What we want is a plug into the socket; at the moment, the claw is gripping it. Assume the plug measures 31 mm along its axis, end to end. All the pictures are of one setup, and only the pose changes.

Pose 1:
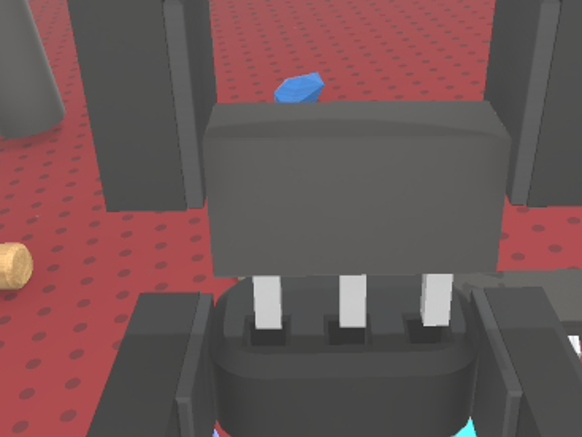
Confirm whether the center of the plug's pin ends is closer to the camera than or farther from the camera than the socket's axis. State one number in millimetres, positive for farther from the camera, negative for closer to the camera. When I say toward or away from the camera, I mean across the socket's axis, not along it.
-1.9
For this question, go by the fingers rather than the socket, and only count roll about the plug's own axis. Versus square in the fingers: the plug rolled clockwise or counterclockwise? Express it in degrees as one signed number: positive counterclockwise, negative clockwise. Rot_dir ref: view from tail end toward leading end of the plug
0
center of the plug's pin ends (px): (352, 319)
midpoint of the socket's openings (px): (347, 328)
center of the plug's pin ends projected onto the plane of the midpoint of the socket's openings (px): (351, 337)

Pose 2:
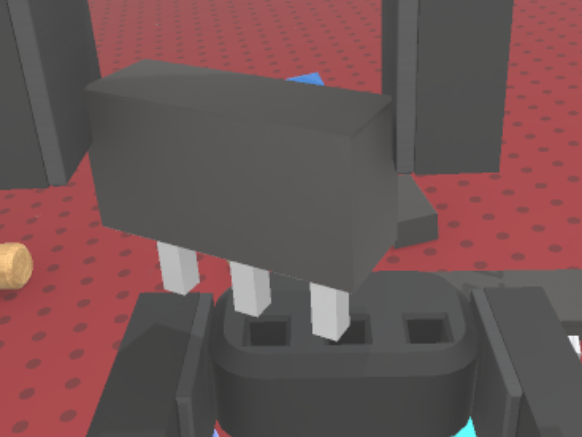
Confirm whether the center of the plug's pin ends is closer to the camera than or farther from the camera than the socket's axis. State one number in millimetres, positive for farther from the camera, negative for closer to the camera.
-5.0
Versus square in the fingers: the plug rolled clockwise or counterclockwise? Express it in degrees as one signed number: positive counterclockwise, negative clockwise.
-28
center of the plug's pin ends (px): (253, 306)
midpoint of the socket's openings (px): (347, 328)
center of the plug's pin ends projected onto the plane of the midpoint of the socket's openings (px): (256, 354)

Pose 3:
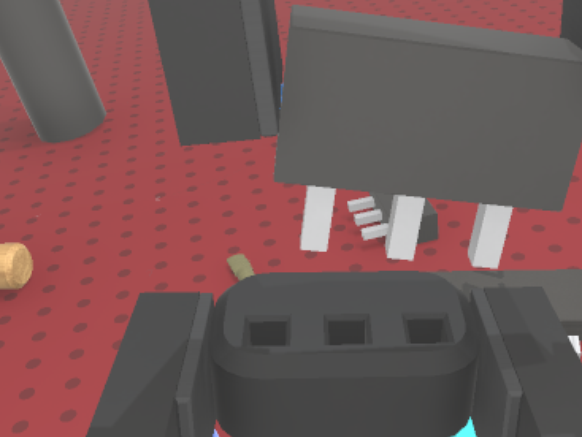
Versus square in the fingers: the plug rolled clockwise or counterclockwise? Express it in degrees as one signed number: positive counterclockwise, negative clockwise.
1
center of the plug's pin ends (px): (398, 252)
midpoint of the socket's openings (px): (347, 328)
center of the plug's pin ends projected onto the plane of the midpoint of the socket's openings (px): (394, 330)

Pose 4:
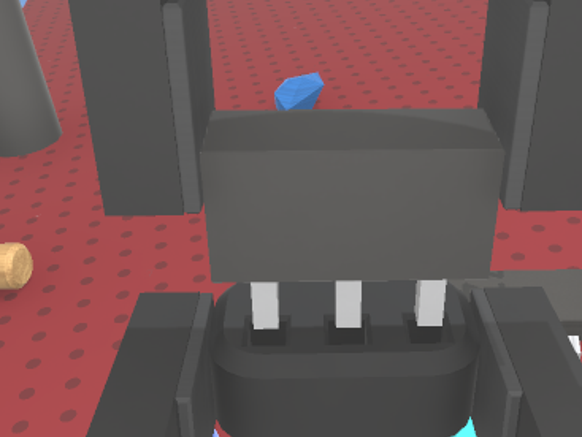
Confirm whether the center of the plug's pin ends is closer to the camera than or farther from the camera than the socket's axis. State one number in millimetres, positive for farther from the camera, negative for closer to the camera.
0.0
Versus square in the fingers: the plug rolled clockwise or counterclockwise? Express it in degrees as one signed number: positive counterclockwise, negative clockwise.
0
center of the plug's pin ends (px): (347, 319)
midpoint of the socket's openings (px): (347, 328)
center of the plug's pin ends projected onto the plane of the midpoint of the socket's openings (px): (347, 328)

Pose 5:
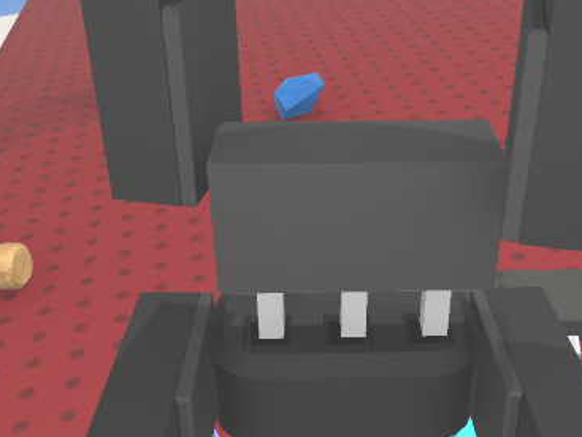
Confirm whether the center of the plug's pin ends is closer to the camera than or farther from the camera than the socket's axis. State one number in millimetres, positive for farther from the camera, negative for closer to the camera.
-0.3
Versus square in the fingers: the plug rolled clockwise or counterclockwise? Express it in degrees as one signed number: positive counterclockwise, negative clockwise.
13
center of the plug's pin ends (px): (352, 329)
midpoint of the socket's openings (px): (347, 328)
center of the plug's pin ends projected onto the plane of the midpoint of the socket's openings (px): (352, 330)
